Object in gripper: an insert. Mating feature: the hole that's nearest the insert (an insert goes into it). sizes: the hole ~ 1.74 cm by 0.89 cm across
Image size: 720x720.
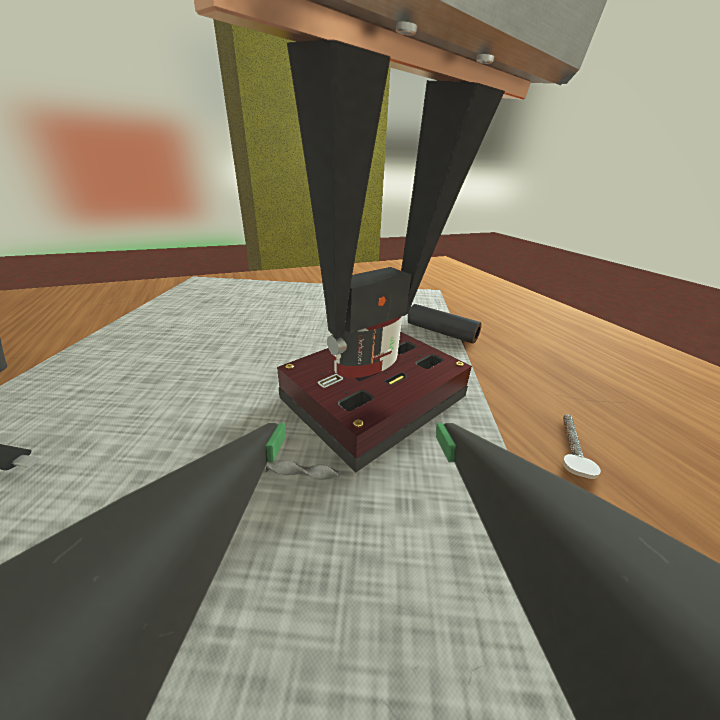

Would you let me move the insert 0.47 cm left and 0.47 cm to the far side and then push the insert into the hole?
No. That move goes the wrong way. Move the insert 0.47 cm left and 0.47 cm to the near side. Then guide it straight in.
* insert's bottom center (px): (366, 374)
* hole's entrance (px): (356, 399)
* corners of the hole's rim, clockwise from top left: (337, 402), (362, 389), (373, 397), (348, 411)
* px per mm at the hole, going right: 1.9
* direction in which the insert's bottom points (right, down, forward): [-0.05, 0.85, 0.52]
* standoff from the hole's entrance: 1.34 cm
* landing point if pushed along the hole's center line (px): (365, 394)
